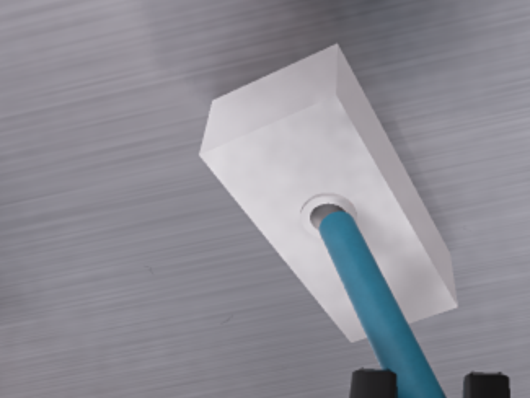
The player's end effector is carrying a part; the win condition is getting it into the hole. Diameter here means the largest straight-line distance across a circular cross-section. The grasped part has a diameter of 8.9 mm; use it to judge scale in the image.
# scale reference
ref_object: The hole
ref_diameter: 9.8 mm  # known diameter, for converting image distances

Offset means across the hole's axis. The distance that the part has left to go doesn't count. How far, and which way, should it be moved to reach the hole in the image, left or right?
2 mm left
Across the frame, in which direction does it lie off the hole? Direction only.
right
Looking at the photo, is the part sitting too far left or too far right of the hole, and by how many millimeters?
Too far right, 2 mm
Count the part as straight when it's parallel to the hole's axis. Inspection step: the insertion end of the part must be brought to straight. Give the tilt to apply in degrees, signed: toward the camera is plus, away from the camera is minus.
3°
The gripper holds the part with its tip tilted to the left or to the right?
The tip is tilted to the left.
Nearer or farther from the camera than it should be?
nearer
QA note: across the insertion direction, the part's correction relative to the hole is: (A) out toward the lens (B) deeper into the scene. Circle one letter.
B
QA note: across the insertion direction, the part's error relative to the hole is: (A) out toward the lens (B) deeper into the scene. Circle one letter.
A
